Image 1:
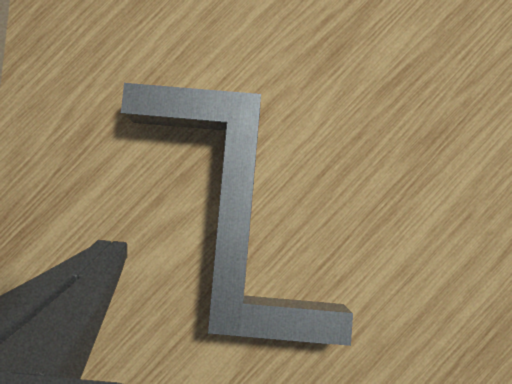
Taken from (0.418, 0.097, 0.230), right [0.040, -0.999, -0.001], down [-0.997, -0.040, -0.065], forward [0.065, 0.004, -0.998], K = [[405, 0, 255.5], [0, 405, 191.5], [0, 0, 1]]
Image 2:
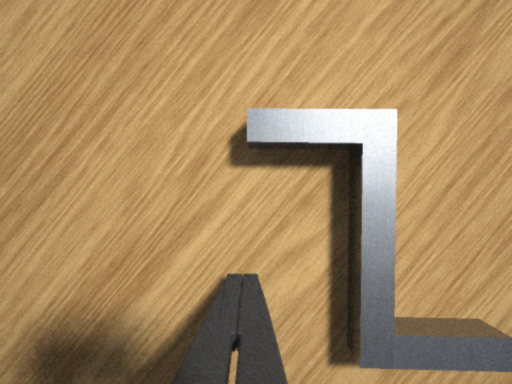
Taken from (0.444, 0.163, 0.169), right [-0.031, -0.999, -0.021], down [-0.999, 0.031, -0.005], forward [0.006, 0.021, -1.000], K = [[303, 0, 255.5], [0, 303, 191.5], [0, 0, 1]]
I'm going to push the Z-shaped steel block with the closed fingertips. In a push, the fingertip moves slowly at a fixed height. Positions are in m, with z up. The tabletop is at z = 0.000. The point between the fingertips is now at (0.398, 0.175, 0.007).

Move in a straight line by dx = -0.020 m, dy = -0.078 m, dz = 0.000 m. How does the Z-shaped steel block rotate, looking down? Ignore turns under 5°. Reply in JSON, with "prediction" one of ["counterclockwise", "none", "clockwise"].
{"prediction": "counterclockwise"}

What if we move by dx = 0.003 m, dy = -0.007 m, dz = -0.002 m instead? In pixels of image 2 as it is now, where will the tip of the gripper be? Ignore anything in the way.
(255, 274)

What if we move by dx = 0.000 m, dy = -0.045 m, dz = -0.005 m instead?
(325, 276)
